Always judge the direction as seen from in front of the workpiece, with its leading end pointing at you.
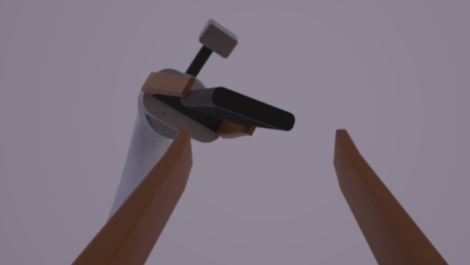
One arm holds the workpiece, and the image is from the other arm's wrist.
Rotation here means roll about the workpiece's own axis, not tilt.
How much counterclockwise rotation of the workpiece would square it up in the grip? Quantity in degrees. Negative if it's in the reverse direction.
-11
